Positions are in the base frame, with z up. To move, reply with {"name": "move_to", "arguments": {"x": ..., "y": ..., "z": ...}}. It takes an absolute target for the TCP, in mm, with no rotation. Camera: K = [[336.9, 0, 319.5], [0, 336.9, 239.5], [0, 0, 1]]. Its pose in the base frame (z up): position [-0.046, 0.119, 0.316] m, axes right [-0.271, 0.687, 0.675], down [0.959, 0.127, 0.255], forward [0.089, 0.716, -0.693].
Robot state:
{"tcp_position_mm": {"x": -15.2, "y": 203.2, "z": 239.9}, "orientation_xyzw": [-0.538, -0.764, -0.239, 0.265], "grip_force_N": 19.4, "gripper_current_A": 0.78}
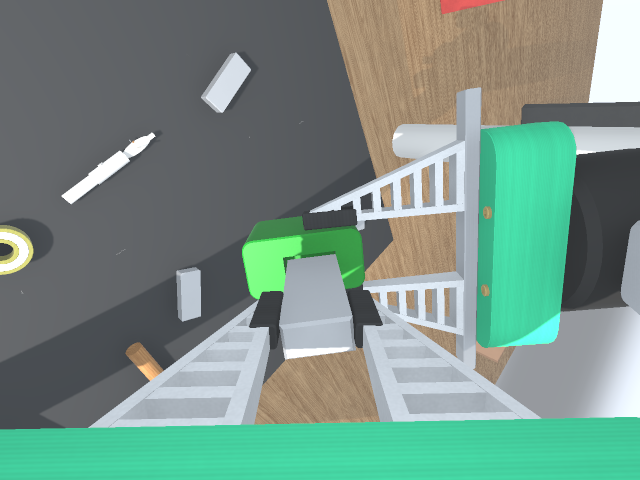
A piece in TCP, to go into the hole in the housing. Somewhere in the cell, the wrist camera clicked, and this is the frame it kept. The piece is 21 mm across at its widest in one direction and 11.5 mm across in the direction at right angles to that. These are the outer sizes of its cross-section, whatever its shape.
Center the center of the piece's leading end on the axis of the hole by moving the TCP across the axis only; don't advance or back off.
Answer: {"name": "move_to", "arguments": {"x": -14.8, "y": 202.5, "z": 239.3}}
